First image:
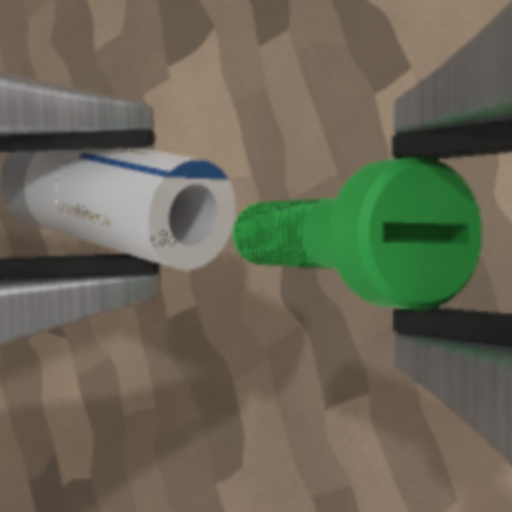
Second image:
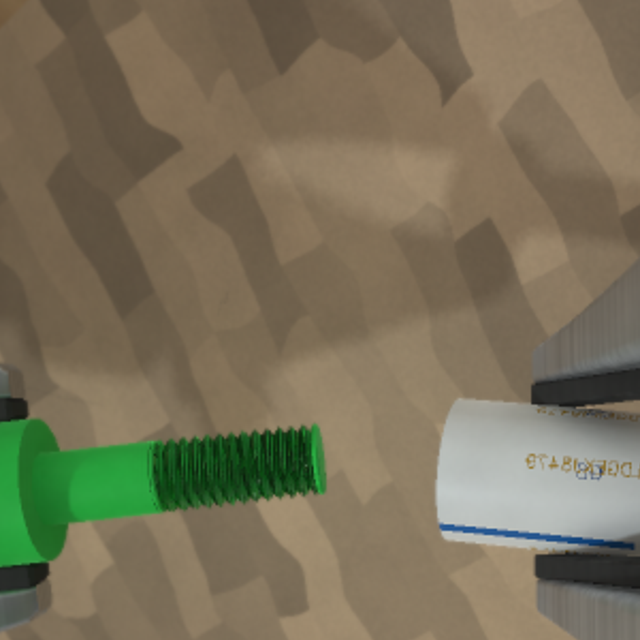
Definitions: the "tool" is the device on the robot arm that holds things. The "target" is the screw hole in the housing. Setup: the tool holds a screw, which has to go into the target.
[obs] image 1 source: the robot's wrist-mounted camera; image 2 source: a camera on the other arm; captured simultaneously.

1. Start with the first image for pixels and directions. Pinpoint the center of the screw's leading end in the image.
(259, 233)
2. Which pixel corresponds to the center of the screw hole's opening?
(193, 215)
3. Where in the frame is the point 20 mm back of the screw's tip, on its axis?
(344, 233)
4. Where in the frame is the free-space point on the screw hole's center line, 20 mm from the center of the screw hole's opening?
(297, 241)
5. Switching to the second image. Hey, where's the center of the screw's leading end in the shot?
(321, 458)
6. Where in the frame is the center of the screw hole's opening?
(454, 469)
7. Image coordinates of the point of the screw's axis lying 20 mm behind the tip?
(134, 479)
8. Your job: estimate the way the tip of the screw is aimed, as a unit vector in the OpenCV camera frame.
[0.99, -0.11, 0.06]
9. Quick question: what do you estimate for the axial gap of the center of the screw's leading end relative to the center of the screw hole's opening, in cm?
1.45
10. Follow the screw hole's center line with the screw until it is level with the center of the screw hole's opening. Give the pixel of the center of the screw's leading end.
(451, 470)
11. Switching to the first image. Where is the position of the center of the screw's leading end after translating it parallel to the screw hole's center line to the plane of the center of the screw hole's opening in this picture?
(186, 215)
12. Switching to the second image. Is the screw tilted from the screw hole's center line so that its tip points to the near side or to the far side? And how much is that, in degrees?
15 degrees to the far side
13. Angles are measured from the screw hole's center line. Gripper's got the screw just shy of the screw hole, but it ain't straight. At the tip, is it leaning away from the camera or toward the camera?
Away
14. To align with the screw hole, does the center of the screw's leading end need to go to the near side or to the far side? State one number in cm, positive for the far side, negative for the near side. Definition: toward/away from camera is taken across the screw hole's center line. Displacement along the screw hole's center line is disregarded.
0.13
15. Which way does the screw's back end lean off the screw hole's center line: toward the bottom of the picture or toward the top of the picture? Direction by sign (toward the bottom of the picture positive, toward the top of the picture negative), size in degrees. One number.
12
